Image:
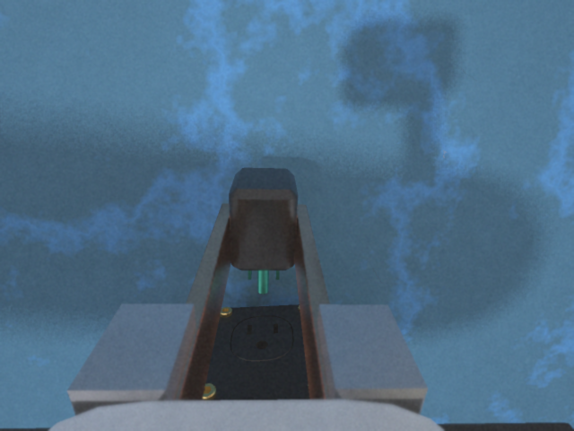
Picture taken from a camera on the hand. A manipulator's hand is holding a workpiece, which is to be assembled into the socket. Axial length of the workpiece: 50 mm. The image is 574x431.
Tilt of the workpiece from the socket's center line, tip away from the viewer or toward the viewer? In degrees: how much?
away, 7.0°
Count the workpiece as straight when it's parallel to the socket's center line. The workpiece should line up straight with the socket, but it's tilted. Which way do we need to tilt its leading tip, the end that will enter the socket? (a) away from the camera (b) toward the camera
b
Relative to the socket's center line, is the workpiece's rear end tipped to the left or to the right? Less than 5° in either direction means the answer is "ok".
ok
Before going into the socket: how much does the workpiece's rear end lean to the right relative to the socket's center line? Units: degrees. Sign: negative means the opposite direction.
3.0
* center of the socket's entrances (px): (262, 336)
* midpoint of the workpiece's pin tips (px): (263, 283)
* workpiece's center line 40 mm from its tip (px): (264, 200)
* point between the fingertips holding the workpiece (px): (264, 224)
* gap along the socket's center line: 27.2 mm
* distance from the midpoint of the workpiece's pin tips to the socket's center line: 2.3 mm
